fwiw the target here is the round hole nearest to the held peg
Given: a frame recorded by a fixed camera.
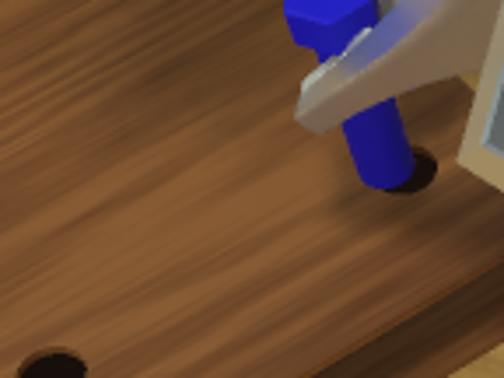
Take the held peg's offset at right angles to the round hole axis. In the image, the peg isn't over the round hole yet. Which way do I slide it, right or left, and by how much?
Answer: Right, 2.4 mm
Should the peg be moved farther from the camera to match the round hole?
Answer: Yes
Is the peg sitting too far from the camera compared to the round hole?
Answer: No
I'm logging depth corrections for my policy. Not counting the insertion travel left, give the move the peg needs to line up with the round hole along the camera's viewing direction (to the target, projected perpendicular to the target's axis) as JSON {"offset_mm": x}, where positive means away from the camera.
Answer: {"offset_mm": 4.8}
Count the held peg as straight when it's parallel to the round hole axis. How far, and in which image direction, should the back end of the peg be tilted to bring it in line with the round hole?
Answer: 3° to the right
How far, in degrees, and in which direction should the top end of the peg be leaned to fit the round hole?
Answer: 3° to the right
